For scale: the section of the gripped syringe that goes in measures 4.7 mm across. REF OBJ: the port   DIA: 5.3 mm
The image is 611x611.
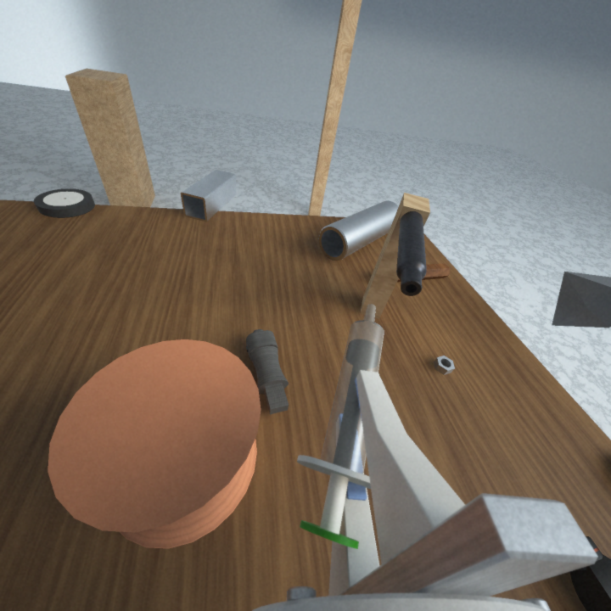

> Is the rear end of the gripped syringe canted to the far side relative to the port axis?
yes
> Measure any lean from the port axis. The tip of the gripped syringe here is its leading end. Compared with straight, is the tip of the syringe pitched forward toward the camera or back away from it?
The tip is pitched forward toward the camera.
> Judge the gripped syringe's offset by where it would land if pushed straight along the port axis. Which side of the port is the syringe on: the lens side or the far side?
the lens side
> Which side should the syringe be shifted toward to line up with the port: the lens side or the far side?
the far side
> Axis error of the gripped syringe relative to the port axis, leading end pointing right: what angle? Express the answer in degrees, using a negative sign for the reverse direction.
2
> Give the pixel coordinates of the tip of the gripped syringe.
[371, 306]
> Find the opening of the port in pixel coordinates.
[411, 288]
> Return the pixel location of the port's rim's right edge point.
[416, 289]
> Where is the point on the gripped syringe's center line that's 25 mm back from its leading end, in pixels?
[362, 356]
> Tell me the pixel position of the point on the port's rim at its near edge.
[411, 284]
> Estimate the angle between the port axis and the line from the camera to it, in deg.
37
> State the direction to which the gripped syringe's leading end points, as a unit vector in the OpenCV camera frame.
[0.28, -0.78, 0.57]
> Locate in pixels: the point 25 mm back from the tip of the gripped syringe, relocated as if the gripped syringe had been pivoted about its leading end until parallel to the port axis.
[364, 349]
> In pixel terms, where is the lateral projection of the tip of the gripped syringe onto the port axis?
[411, 320]
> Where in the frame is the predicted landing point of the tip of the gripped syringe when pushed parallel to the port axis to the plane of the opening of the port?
[376, 277]
